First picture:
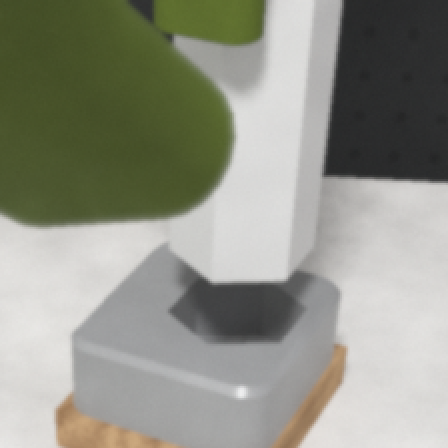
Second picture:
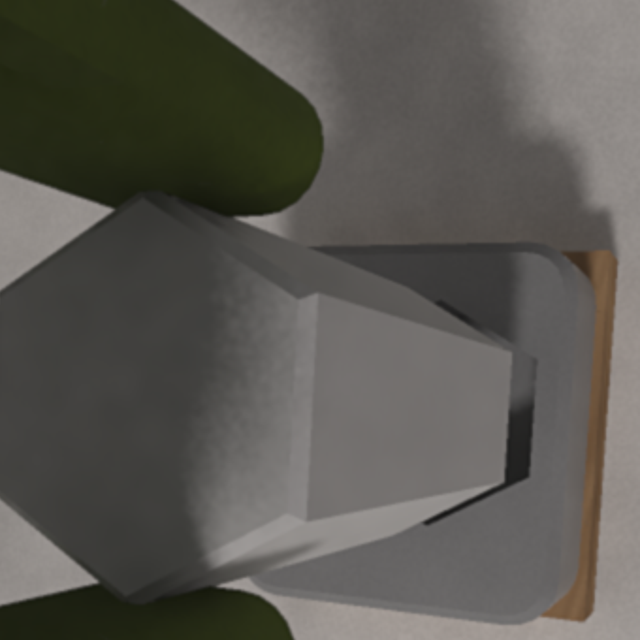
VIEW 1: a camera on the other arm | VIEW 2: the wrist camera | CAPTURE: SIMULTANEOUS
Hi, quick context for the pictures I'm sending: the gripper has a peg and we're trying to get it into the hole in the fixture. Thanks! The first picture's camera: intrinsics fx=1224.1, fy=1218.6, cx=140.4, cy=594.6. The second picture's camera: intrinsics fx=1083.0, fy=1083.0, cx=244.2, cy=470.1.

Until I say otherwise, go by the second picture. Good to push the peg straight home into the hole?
Yes. It's lined up and straight, so push it straight in.
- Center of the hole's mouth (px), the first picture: x=237, y=309
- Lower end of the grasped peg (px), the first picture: x=241, y=251
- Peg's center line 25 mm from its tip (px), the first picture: x=247, y=158
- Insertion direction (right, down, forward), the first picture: [0.00, 0.70, 0.71]
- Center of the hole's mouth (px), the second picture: x=433, y=413
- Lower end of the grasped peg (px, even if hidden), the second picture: x=402, y=412
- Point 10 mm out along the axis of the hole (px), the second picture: x=416, y=412
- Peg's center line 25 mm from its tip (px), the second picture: x=345, y=409
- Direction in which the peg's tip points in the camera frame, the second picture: [0.43, -0.03, 0.90]
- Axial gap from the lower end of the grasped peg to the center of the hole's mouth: 17 mm
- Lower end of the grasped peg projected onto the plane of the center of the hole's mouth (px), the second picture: x=433, y=413
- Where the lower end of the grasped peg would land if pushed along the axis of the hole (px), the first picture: x=237, y=309

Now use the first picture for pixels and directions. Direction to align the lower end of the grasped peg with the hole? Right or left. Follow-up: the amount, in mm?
0 mm
